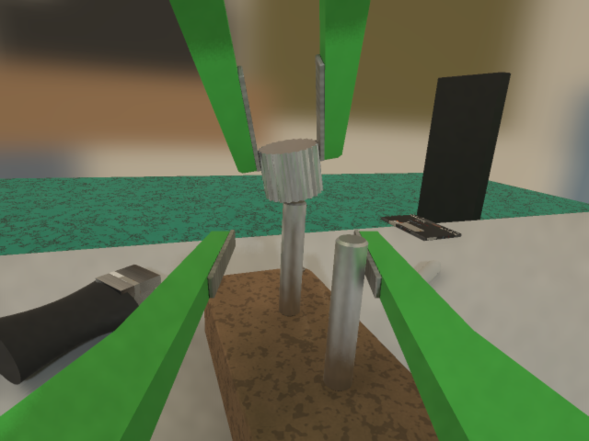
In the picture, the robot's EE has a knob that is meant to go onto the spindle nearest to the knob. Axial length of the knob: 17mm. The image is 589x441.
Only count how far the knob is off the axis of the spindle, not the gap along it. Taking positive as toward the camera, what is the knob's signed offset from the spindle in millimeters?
-2.3 mm

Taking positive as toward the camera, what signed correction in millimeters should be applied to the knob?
+2.3 mm

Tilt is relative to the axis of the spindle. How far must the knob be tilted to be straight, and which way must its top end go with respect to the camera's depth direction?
8 degrees, top end away from the camera

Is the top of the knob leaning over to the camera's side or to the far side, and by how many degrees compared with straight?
To the camera's side, 8 degrees.

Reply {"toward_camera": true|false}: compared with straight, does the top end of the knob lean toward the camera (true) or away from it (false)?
{"toward_camera": true}

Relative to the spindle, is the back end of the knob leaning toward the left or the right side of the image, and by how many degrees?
Toward the left side, 10 degrees

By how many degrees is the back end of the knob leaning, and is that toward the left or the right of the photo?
10°, toward the left.
